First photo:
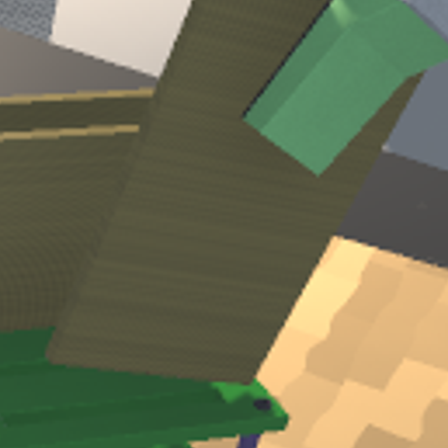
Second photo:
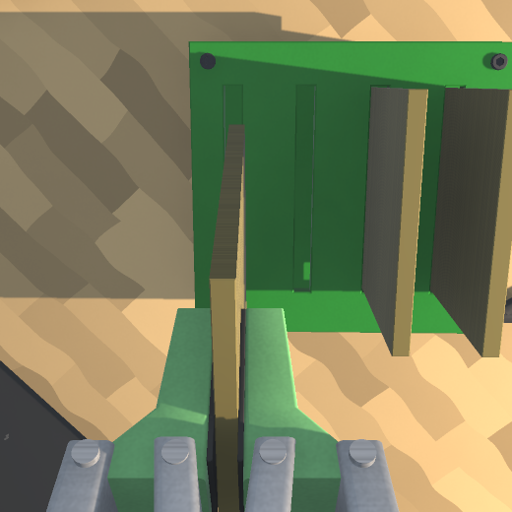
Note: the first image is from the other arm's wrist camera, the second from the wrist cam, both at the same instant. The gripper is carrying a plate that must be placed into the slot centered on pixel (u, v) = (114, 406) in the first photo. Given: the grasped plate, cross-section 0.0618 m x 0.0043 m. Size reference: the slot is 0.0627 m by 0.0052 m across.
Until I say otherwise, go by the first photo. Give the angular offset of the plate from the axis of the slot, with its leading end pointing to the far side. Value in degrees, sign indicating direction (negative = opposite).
-8
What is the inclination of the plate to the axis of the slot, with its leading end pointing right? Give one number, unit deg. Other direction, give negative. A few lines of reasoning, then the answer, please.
Leading end at (150,371)
50 mm back along its center line: (243,179)
If it were straight, that would be at (205,179)
The difference has a component of 38.0 px right
At about 4.48 px/mm, that's 38.0 / 4.48 = 8.5 mm
Its back end leans asin(8.5 / 50) = 10° that way, so its leading end points left
So: -10
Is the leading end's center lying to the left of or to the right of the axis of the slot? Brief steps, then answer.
Leading end at (150,371), slot at (114,406)
Gap along the axis ≈ 8.4 mm
Pushed straight in, it lands at (142,398)
Its miss has a component of 24.7 px right
Scale that way ≈ 3.88 px/mm
Offset = 24.7 / 3.88 = 6.4 mm
So: Right
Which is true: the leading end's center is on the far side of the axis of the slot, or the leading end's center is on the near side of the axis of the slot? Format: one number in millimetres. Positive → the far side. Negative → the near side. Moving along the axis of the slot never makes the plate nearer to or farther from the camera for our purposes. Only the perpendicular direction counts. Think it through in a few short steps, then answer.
Leading end at (150,371), slot at (114,406)
Gap along the axis ≈ 8.4 mm
Pushed straight in, it lands at (142,398)
Its miss has a component of 13.6 px to the far side
Scale that way ≈ 2.1 px/mm
Offset = 13.6 / 2.1 = 6.5 mm
So: 6.5
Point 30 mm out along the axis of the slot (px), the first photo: (143,301)
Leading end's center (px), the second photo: (238,227)
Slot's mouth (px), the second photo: (233,193)
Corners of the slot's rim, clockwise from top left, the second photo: (223,85), (241,85), (242,291), (225,291)
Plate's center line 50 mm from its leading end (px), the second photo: (233,316)
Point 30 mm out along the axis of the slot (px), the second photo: (227,210)
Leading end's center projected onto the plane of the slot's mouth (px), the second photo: (239,221)
